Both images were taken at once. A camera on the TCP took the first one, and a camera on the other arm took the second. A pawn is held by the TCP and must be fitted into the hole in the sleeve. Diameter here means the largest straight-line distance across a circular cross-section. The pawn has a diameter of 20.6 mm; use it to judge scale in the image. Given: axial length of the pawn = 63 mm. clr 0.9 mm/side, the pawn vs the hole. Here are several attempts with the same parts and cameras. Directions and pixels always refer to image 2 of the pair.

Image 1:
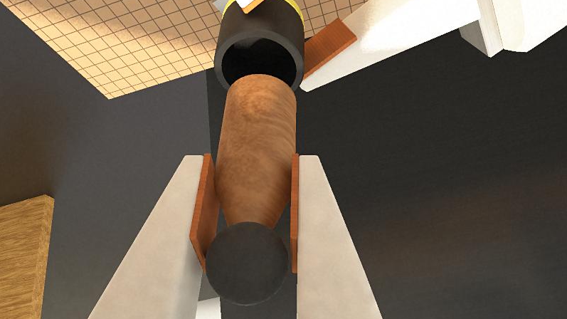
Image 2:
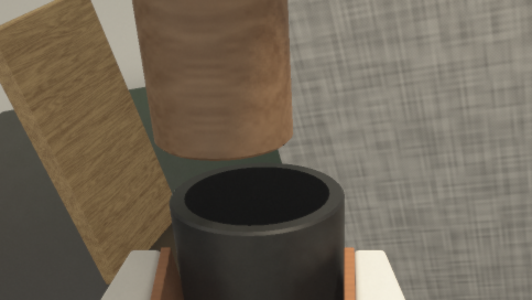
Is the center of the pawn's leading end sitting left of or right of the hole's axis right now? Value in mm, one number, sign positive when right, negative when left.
-4.2

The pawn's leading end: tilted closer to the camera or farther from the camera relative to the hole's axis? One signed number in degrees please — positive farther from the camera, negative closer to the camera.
0

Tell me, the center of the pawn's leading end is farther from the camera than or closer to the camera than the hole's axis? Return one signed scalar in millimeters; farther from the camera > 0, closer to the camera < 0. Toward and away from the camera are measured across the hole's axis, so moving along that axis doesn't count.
2.3

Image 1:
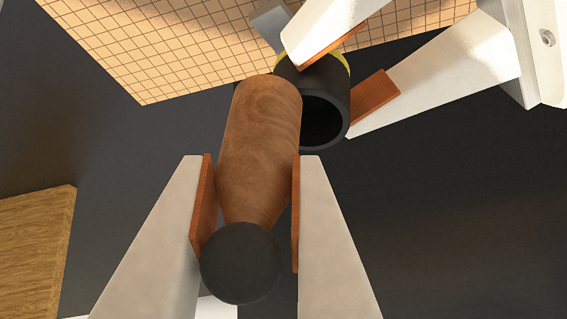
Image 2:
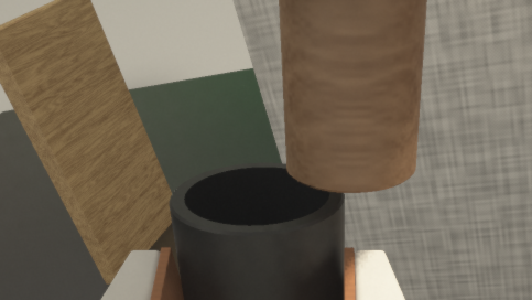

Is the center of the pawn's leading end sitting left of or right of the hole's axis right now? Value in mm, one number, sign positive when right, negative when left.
14.8

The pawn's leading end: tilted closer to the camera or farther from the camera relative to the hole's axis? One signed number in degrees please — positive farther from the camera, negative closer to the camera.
0

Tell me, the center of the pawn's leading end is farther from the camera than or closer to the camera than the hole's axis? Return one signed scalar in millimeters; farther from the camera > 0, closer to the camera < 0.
4.1

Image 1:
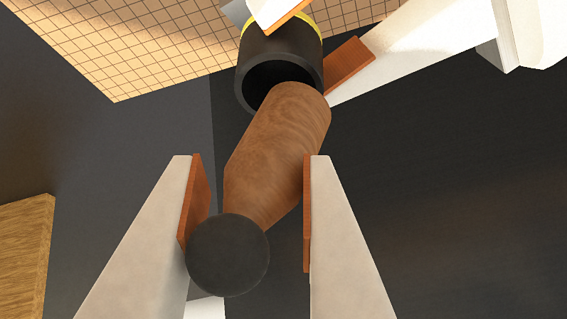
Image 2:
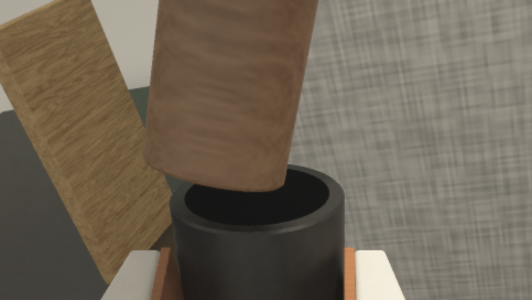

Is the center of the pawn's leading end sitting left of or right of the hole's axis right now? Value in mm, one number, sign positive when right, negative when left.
-6.1

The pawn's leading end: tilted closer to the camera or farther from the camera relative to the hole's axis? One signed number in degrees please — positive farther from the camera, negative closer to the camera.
-10

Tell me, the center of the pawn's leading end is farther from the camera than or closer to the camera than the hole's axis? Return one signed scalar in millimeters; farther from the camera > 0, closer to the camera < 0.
-2.5

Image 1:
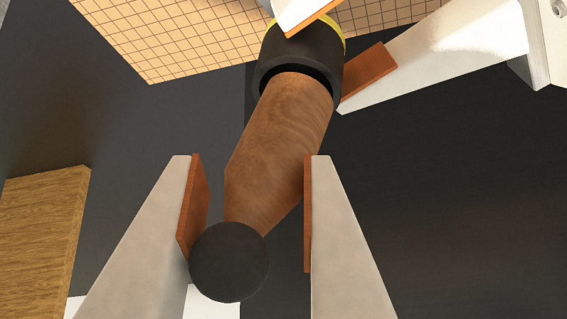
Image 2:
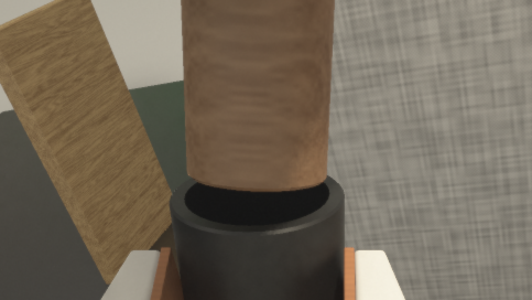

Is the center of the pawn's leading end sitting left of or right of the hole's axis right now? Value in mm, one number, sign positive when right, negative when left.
0.2

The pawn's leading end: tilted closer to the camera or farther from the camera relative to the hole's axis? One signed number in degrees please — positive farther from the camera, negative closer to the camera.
-10

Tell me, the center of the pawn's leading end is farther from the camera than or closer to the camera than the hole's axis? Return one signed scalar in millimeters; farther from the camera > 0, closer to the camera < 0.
-2.2

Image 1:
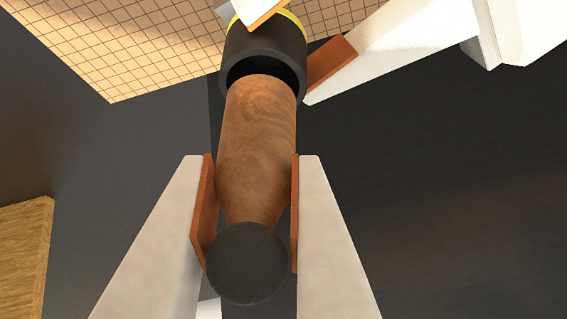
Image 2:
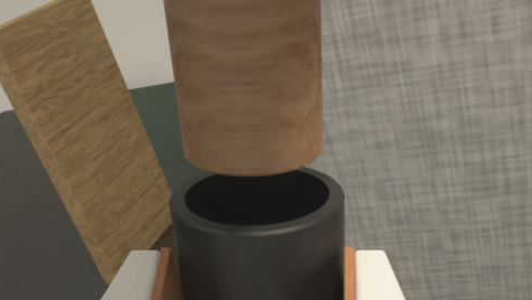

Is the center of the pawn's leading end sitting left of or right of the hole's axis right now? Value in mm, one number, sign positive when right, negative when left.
0.0

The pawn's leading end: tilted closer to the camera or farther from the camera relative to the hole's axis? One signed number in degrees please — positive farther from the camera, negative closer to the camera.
0

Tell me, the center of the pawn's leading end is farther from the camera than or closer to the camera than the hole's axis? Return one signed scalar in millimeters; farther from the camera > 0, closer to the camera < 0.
0.0

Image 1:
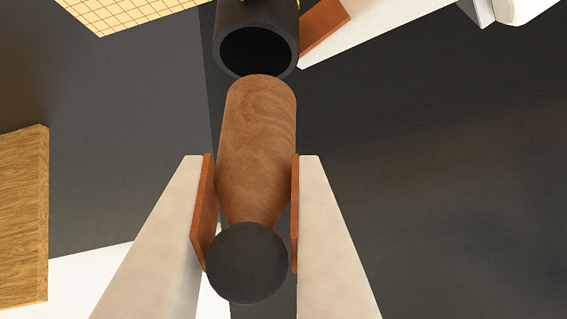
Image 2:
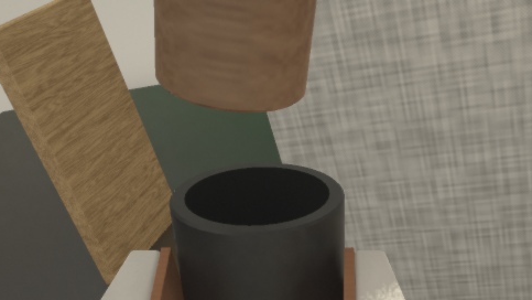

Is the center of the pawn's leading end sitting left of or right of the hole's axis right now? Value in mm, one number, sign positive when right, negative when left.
-2.4

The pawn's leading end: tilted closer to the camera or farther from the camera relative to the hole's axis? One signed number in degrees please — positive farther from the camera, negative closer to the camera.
6

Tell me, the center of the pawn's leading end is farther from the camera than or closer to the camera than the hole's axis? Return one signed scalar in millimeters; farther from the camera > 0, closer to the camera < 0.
-1.0
